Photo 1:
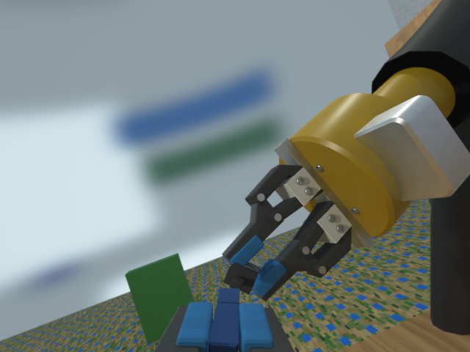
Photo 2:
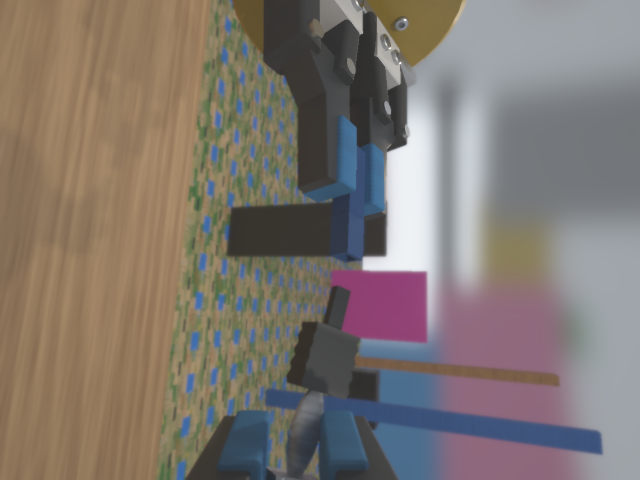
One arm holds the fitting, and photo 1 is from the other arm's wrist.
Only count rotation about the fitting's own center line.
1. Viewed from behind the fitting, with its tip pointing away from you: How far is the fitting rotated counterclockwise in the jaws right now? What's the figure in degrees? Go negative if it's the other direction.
-29
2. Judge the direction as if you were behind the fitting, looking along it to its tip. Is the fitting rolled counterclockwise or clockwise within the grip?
clockwise
